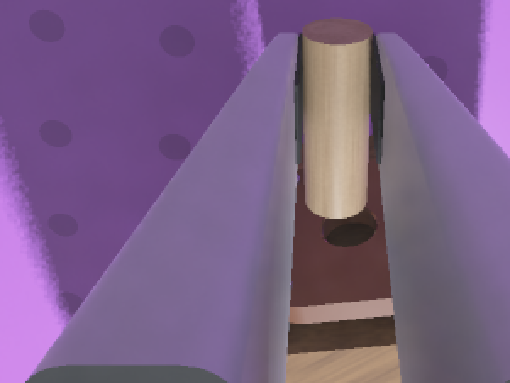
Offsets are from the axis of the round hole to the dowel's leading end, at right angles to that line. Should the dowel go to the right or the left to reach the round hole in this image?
The right
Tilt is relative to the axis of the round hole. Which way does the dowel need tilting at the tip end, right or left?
Right
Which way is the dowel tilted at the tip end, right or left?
Left
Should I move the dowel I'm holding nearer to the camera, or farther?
I should move it farther.
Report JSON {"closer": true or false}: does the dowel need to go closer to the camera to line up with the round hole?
{"closer": false}
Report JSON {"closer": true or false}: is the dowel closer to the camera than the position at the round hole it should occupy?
{"closer": true}
